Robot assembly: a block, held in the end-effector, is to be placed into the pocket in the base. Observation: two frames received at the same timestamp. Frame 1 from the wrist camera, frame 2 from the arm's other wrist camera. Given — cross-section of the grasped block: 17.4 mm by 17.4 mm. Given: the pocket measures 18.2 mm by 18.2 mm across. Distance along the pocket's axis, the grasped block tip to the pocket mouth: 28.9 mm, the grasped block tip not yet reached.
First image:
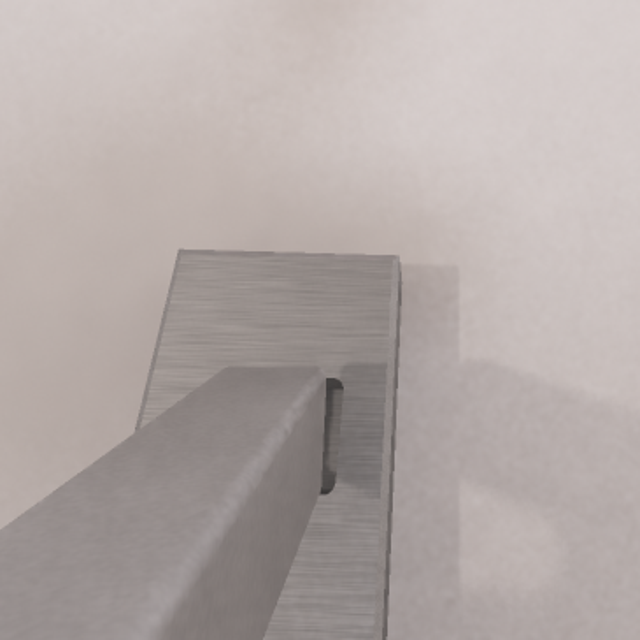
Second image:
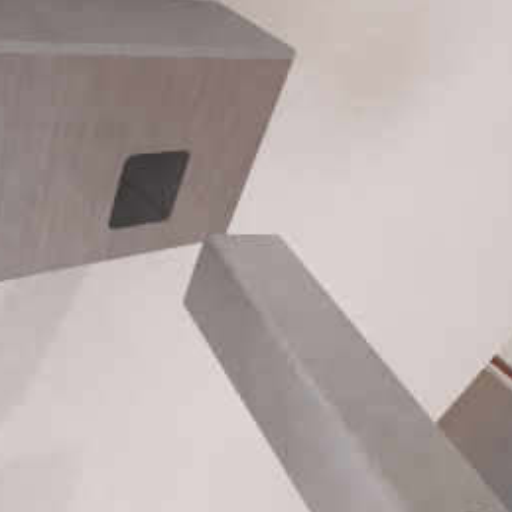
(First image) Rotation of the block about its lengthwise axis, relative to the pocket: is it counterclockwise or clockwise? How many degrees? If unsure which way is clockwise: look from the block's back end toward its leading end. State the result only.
2° counterclockwise

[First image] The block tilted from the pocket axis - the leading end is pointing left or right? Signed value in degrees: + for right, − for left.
0

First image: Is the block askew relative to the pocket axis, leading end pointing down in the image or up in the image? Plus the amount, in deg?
16° up
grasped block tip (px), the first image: (268, 431)
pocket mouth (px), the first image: (292, 432)
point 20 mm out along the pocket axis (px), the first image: (274, 428)
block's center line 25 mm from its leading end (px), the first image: (221, 493)
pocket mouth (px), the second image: (149, 190)
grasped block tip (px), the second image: (231, 270)
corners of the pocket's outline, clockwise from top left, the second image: (126, 155), (192, 149), (168, 220), (106, 230)
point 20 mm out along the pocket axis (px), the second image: (206, 241)
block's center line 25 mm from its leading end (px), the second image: (292, 355)
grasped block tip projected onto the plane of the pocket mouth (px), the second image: (146, 193)
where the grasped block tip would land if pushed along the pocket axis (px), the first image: (296, 436)

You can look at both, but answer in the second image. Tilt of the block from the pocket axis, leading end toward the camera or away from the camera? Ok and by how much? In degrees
13° away
